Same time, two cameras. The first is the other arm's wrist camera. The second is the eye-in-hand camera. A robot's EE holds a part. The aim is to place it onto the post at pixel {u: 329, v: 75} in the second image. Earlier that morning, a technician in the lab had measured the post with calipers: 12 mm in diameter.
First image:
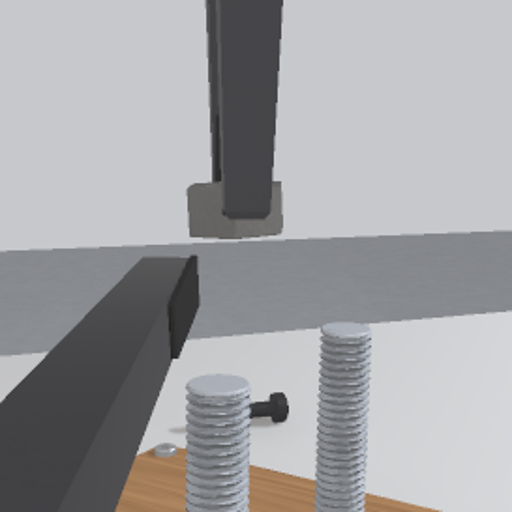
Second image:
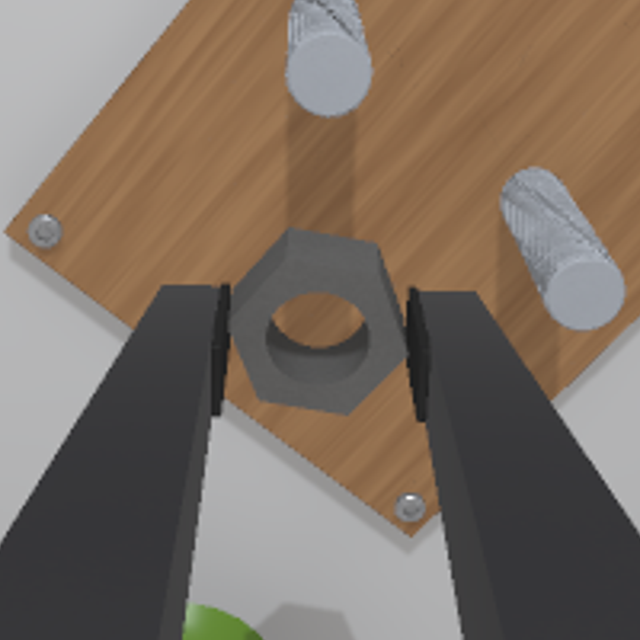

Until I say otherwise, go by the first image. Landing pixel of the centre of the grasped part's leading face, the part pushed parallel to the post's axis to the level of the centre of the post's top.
(236, 328)
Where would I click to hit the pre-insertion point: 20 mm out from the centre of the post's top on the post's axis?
(349, 240)
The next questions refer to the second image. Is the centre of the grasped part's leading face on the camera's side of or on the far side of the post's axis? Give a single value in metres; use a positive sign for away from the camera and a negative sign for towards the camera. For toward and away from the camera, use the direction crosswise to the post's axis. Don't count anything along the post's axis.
0.024
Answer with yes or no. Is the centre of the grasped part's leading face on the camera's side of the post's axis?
no
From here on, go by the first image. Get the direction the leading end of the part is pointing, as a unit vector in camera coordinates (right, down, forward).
[0.02, 0.98, 0.20]
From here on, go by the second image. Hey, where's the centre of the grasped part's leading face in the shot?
(318, 303)
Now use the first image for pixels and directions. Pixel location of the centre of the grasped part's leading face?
(237, 232)
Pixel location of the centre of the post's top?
(346, 328)
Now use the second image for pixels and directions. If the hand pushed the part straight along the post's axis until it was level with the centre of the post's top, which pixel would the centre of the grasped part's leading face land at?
(317, 247)
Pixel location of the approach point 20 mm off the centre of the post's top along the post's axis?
(332, 109)
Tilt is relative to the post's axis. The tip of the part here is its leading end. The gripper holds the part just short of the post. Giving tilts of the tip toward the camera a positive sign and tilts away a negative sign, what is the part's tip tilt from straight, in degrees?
+3°
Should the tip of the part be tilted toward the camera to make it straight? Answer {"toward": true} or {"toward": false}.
{"toward": false}
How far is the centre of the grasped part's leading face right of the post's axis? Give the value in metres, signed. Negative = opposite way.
-0.003
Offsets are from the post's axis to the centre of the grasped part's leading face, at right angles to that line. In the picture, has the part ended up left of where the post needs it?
Yes
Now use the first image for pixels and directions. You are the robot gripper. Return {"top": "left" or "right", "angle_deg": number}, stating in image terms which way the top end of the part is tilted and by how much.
{"top": "left", "angle_deg": 4}
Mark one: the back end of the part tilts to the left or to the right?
left
